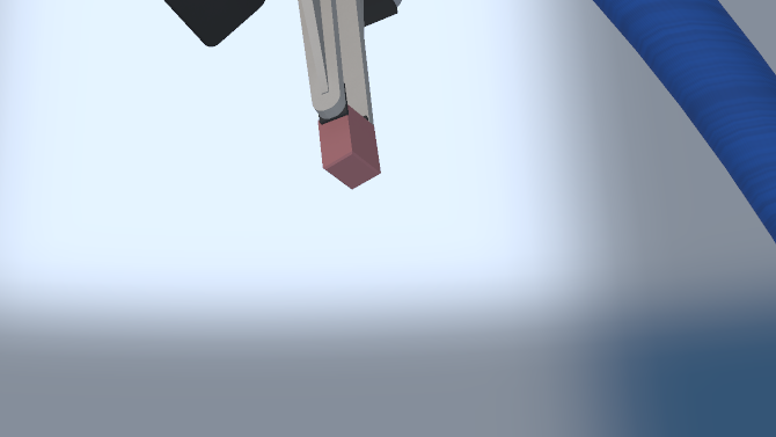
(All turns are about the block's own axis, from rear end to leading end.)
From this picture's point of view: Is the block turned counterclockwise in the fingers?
yes
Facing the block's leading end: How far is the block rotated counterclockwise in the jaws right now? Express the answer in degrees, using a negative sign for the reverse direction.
+14
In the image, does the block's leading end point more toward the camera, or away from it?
toward
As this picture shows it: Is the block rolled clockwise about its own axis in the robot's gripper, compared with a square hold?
no
